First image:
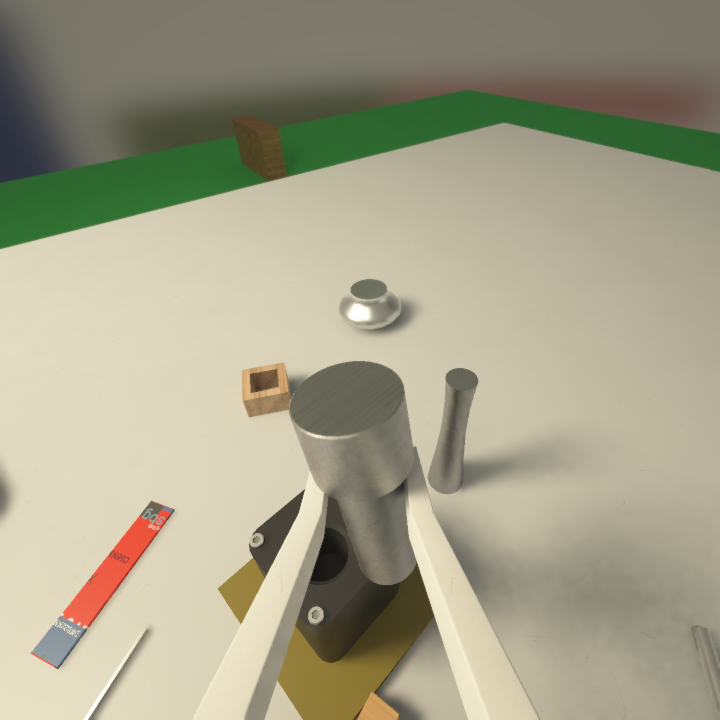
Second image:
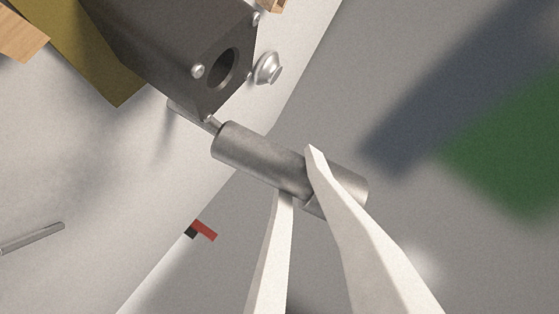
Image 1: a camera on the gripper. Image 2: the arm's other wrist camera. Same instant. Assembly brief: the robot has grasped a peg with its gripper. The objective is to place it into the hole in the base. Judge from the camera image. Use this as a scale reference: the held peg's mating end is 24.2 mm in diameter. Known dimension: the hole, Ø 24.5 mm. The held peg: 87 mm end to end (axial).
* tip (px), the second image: (219, 137)
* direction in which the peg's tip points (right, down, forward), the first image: [0.18, 0.81, 0.56]
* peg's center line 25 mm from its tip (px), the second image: (258, 156)
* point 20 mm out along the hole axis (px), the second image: (252, 92)
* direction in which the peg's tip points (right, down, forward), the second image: [-0.90, -0.44, -0.07]
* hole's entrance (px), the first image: (321, 551)
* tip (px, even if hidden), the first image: (388, 557)
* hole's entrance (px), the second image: (223, 71)
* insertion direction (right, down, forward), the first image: [0.05, 0.74, 0.67]
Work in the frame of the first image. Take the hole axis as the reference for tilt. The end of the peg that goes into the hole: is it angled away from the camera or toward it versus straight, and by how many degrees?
Toward the camera, 8.7°
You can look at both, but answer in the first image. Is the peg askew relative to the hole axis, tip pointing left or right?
right
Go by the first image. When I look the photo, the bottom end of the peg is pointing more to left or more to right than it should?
right
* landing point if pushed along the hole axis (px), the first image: (388, 574)
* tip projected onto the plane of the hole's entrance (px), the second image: (192, 118)
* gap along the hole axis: 18.6 mm
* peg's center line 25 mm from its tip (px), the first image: (378, 520)
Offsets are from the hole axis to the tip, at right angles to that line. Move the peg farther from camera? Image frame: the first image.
Yes
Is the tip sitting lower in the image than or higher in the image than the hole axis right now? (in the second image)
lower
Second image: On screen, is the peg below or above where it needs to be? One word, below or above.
below
